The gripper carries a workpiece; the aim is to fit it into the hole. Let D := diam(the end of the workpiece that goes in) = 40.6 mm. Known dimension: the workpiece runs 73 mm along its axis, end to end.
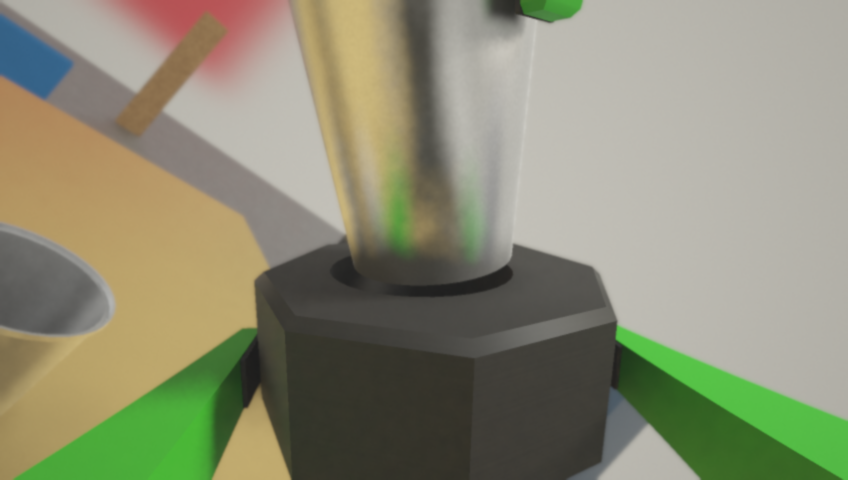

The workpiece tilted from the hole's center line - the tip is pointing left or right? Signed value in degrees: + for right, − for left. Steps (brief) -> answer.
Tip at x=432, y=255
50 mm back along its center line: x=417, y=48
If it were straight, that would be at x=436, y=50
The difference has a component of 18.4 px left
At about 4.29 px/mm, that's 18.4 / 4.29 = 4.3 mm
Its tail end leans asin(4.3 / 50) = 5° that way, so its tip points right
Final answer: 5
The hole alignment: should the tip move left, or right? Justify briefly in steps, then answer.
Tip at x=432, y=255, hole at x=421, y=267
Gap along the axis ≈ 4.6 mm
Pushed straight in, it lands at x=431, y=272
Its miss has a component of 10.0 px right
Scale that way ≈ 3.74 px/mm
Offset = 10.0 / 3.74 = 2.7 mm
Final answer: left
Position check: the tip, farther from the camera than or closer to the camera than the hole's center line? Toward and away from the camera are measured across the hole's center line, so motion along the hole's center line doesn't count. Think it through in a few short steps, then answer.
Tip at x=432, y=255, hole at x=421, y=267
Gap along the axis ≈ 4.6 mm
Pushed straight in, it lands at x=431, y=272
Its miss has a component of 4.5 px closer to the camera
Scale that way ≈ 1.01 px/mm
Offset = 4.5 / 1.01 = 4.5 mm
Final answer: closer
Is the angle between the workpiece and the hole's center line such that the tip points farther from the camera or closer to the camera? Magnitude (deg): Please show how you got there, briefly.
If it were straight, the workpiece would be seen about 76° from end-on
It's seen about 72° from end-on
Its tail end leans 76 - 72 = 4° closer to the camera, so its tip points farther from the camera
Final answer: 4° farther
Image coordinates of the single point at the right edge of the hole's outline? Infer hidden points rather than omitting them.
x=511, y=269
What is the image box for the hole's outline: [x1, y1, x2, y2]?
[330, 247, 512, 297]
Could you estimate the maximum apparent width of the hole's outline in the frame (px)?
183
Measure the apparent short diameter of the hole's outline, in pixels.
50
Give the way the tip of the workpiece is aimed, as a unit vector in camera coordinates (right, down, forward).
[0.07, 0.96, 0.28]
